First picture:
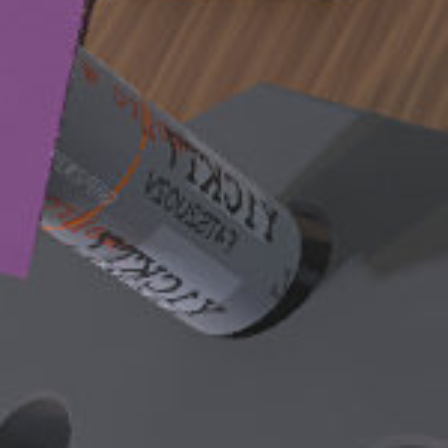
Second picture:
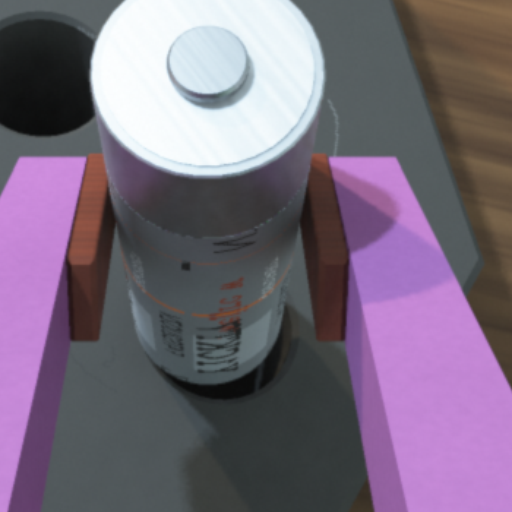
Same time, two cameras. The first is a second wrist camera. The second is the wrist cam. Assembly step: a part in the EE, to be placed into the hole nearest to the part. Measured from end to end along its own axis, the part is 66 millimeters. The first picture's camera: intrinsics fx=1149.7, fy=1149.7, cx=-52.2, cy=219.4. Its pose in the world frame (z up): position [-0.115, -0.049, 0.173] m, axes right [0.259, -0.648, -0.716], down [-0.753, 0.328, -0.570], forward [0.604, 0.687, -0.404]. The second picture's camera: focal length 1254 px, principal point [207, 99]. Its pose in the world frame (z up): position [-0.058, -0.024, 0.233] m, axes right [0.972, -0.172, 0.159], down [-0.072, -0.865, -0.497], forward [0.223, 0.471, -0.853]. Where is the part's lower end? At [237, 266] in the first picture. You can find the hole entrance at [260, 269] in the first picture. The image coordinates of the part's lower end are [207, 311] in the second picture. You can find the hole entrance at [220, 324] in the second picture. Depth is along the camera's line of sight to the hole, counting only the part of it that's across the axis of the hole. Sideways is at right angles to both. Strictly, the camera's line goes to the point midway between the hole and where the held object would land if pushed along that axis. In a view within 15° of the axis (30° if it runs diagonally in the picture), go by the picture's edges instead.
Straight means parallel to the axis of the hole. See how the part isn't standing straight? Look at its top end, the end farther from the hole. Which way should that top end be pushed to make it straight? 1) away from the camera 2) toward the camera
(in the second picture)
1
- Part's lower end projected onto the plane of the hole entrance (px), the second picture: [202, 322]
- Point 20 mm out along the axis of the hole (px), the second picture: [249, 263]
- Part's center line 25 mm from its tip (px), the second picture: [207, 243]
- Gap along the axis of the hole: 3.8 mm
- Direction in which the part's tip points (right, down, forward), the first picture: [0.72, 0.45, 0.53]

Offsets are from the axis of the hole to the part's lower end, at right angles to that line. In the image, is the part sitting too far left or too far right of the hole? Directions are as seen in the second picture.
Left

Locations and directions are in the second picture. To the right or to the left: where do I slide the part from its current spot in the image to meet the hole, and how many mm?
To the right, 2.1 mm
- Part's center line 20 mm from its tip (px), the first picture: [133, 191]
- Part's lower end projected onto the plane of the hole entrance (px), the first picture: [255, 283]

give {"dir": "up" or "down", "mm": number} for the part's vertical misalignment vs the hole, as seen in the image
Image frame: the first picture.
{"dir": "down", "mm": 1.8}

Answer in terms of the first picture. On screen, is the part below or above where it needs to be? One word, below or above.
below
